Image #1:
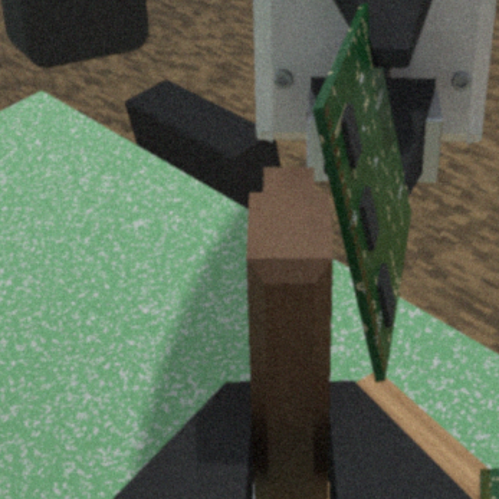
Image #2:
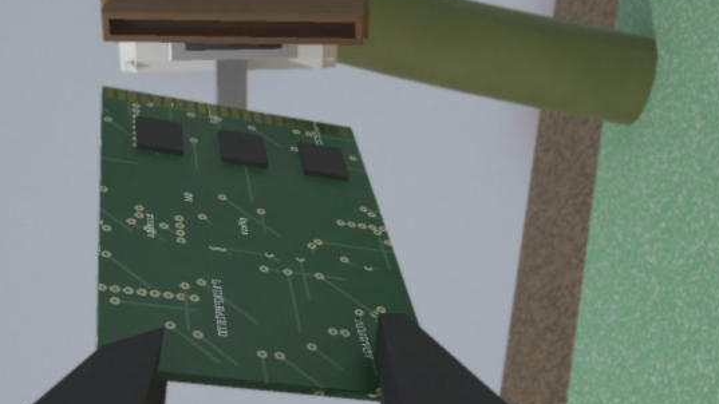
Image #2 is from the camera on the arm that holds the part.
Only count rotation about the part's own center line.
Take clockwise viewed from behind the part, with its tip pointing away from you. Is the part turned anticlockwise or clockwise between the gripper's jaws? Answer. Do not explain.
clockwise
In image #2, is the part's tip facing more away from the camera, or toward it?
away
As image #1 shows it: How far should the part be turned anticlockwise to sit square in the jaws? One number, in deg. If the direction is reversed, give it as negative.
-14
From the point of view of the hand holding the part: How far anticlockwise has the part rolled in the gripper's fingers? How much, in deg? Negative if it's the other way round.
-14
